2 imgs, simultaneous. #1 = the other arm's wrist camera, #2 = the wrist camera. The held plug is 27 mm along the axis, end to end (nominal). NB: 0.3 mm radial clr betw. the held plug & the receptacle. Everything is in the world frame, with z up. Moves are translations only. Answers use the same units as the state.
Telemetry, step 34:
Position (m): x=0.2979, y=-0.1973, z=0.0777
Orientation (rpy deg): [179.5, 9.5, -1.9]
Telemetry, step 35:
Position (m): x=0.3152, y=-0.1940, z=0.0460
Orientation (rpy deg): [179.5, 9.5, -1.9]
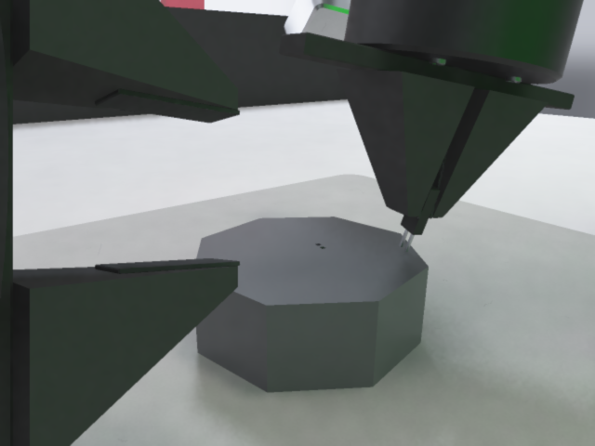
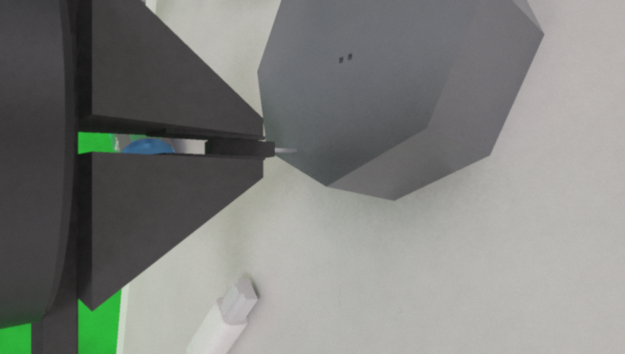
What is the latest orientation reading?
[179.5, 9.5, -1.9]
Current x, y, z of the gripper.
x=0.3152, y=-0.1940, z=0.0460
